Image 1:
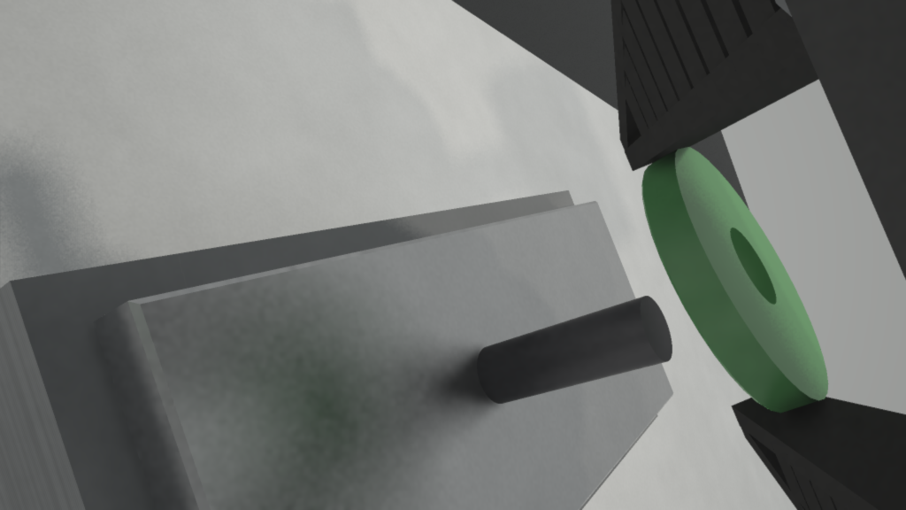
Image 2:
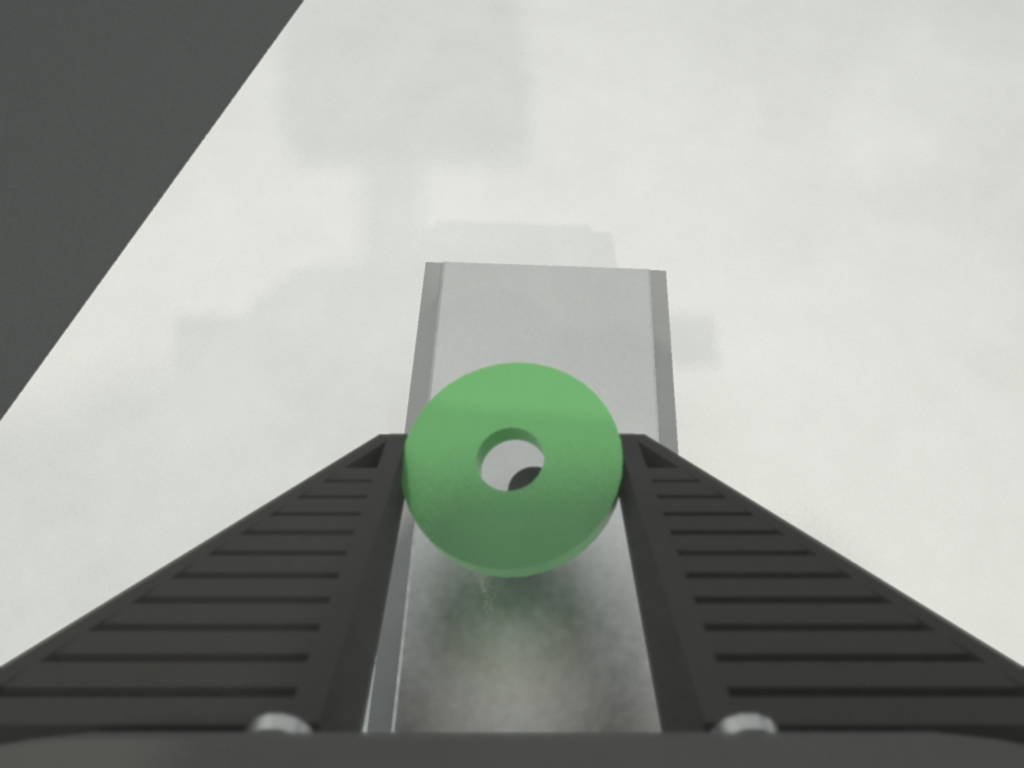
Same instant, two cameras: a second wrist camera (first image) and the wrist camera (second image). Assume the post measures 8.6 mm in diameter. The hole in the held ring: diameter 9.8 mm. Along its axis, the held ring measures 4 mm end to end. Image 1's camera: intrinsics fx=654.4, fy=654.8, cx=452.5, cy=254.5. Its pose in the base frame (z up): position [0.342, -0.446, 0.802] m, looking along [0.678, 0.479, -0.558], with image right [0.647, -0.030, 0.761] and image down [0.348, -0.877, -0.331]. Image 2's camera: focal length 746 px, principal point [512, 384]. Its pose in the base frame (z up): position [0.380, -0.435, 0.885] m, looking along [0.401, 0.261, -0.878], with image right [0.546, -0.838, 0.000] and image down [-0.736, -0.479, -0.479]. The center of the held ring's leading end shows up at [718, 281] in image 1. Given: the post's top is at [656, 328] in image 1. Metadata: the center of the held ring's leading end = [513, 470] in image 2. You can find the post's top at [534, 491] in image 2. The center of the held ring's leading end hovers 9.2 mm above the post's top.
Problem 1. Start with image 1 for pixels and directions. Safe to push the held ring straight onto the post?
No. Swing the held ring's rear end 8° toward the bottom of the picture, pivoting on its leading end. Shift the held ring 3.2 mm toward the bottom of the picture and 0.6 mm away from the viewer. Then slide it straight on.
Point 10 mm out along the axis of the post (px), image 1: [736, 305]
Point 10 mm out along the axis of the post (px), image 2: [536, 467]
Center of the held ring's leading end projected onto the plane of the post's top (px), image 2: [513, 491]
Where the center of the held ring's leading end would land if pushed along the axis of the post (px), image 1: [646, 303]
